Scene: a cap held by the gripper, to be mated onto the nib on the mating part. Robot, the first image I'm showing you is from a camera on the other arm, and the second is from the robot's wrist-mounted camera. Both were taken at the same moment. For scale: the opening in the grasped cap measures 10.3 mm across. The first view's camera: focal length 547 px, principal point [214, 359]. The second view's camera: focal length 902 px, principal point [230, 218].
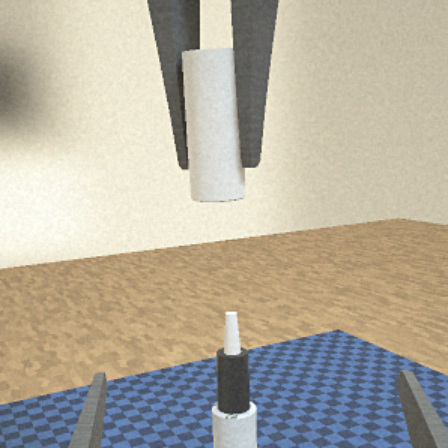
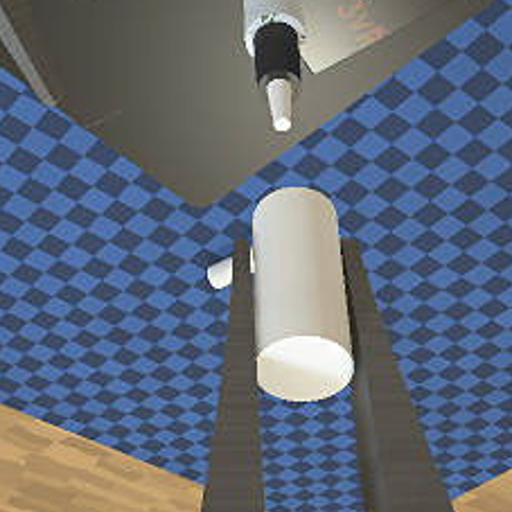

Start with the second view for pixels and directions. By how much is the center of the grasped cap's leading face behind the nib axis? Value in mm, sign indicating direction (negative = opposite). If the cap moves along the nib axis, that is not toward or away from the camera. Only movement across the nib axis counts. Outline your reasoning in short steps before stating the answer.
The second view: leading end at [294, 218], nib at [282, 124]
The first view: leading end at [218, 197], nib at [231, 312]
Let g be the gap along the axis, d the offset away from the second view's camera, and s the offset to the right in the second view
s ≈ 0.9 mm
In the second view it looks 14.7 mm out along the axis: 0.62 g + 0.79 d = 14.7
In the first view it looks 27.4 mm out along the axis: 0.96 g + 0.28 d + 0.09 s = 27.4
Solving: g = 29.9 mm, d = -4.8 mm
Answer: -4.8
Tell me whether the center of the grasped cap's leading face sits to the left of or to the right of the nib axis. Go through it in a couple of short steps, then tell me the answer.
Leading end at [294, 218], nib at [282, 124]
Gap along the axis ≈ 30.0 mm
Pushed straight on, it lands at [285, 103]
Its miss has a component of 4.8 px to the right
Scale that way ≈ 5.5 px/mm
Offset = 4.8 / 5.5 = 0.9 mm
Answer: right
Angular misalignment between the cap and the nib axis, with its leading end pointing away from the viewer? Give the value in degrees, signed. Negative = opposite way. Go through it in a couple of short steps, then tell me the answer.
If it were straight, the cap would be seen about 44° from end-on
It's seen about 40° from end-on
Its rear end leans 44 - 40 = 4° toward the viewer, so its leading end points away from the viewer
Answer: 4
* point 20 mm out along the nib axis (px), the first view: [228, 236]
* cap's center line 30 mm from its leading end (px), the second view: [303, 366]
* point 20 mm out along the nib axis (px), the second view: [287, 198]
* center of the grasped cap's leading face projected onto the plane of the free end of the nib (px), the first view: [222, 318]
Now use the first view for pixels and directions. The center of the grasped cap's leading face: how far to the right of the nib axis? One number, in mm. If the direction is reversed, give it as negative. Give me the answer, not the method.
-2.3
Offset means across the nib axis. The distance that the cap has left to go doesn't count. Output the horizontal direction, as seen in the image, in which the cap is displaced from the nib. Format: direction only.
left
